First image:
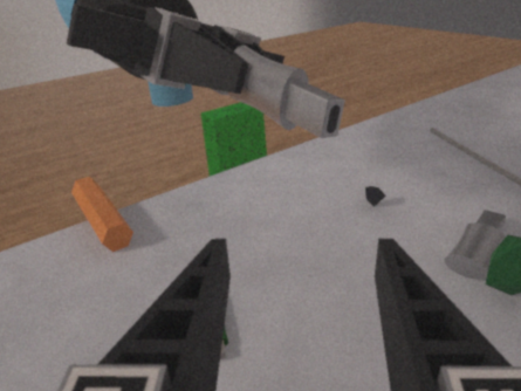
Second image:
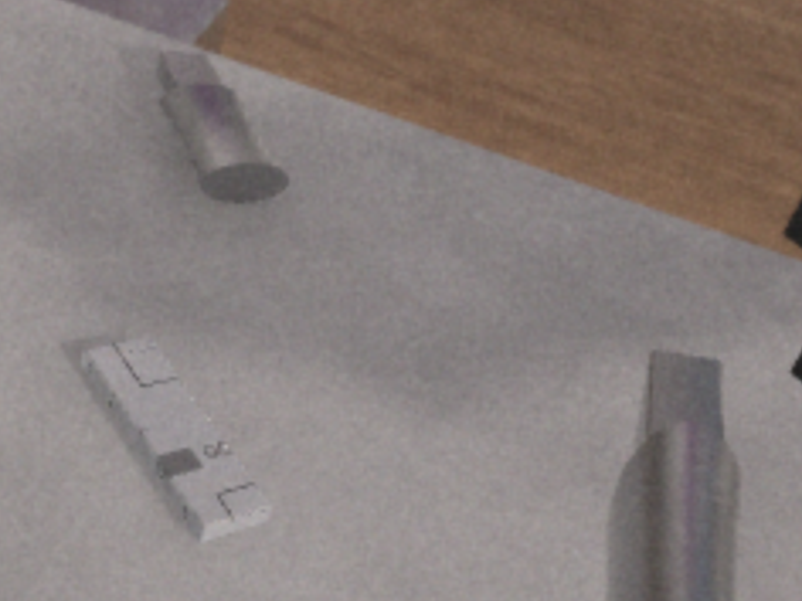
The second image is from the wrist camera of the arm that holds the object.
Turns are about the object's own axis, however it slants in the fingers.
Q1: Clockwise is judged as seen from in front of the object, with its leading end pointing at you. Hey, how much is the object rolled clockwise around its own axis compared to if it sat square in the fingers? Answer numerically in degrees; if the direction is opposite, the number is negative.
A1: -10
